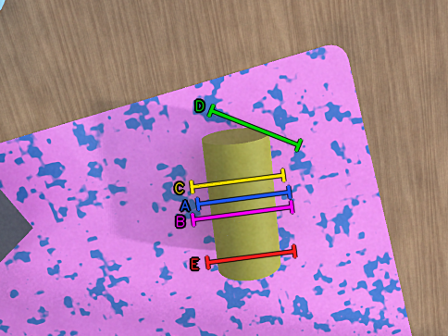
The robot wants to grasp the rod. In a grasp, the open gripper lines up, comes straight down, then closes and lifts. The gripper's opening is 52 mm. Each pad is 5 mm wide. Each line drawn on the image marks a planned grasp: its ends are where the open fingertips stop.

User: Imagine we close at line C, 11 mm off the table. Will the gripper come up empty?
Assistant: No.
